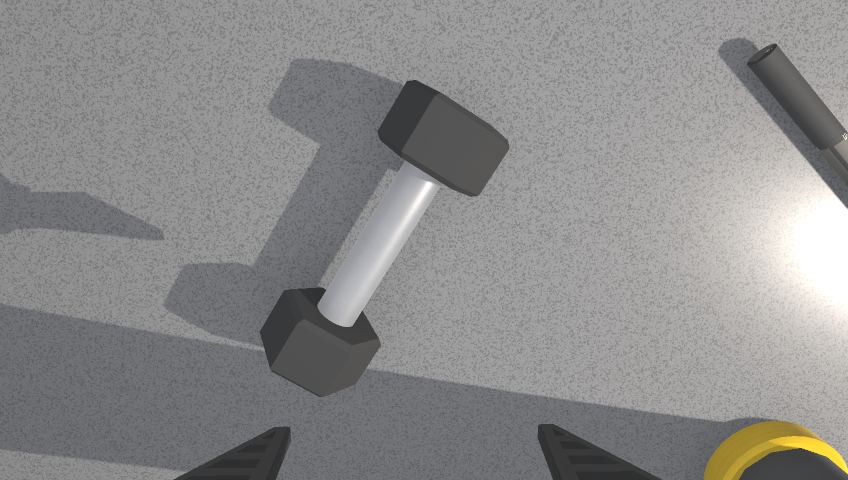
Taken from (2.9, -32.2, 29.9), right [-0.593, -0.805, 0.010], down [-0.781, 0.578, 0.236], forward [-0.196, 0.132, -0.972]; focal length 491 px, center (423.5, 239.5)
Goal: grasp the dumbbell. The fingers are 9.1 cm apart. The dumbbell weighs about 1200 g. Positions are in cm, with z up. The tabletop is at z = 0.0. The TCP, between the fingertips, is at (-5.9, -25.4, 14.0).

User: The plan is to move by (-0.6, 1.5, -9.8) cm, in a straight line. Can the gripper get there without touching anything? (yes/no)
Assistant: no

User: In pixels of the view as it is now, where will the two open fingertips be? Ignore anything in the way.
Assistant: (320, 348) and (480, 346)

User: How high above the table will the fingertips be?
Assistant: 4.2 cm
